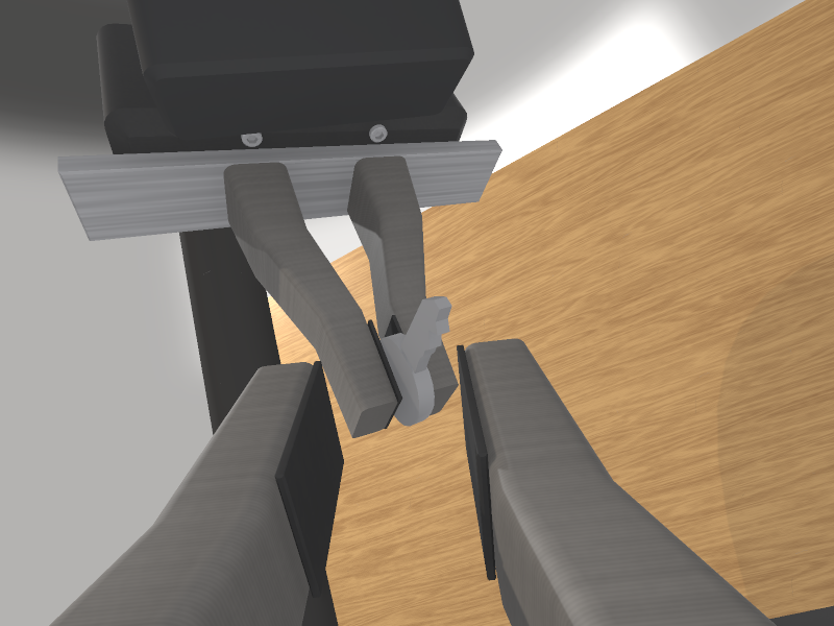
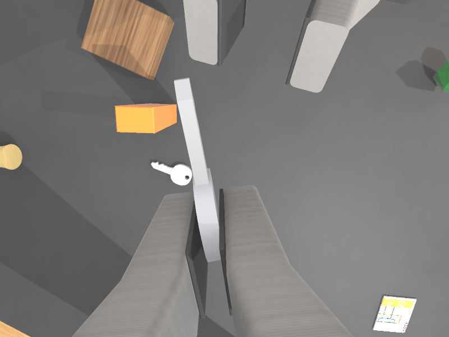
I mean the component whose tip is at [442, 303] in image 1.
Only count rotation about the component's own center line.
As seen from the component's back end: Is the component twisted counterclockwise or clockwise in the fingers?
clockwise
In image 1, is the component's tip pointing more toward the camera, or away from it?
toward
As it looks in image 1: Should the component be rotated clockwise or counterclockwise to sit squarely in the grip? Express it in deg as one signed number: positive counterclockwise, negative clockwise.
-5.3
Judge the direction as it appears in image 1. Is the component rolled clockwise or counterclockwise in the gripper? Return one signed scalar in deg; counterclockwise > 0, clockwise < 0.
5.3
